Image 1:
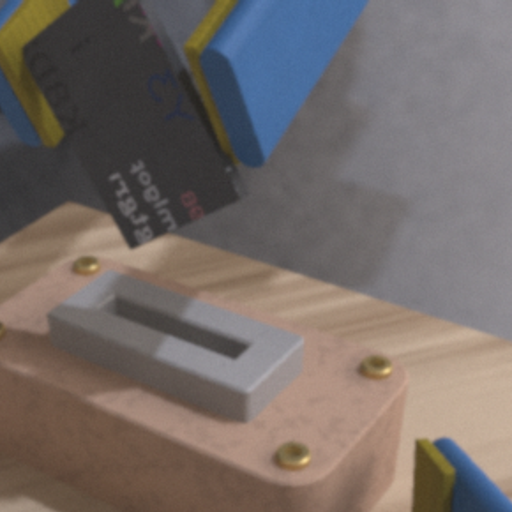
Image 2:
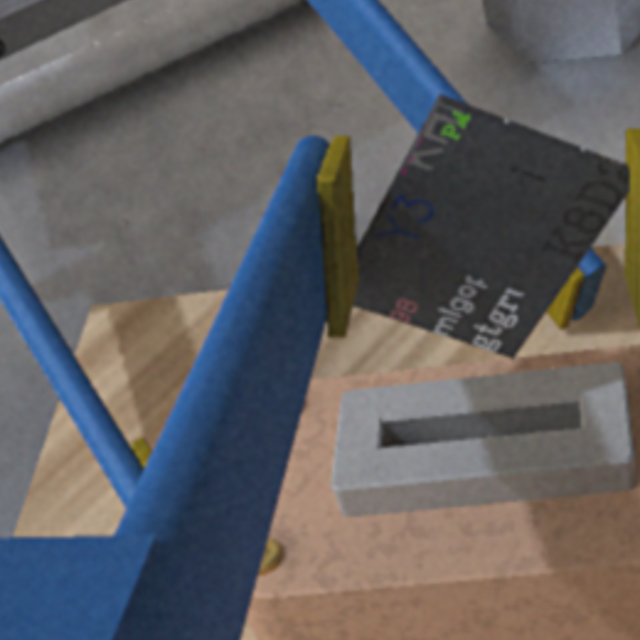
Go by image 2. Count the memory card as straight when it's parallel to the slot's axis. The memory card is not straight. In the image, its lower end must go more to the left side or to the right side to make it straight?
right
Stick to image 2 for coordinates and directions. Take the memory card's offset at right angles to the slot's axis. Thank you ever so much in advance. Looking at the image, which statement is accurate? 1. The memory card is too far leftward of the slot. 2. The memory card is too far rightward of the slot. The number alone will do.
1
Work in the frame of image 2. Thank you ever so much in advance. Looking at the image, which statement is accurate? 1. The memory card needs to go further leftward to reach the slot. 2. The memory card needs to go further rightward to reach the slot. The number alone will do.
2
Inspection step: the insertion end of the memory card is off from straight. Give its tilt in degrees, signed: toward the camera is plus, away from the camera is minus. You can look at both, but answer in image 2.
-8°
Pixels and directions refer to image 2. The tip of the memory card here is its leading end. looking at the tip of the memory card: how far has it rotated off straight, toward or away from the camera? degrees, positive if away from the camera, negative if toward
+8°
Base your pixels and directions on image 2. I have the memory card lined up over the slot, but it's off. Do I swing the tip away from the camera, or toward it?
Toward the camera.
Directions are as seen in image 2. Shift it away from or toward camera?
Toward
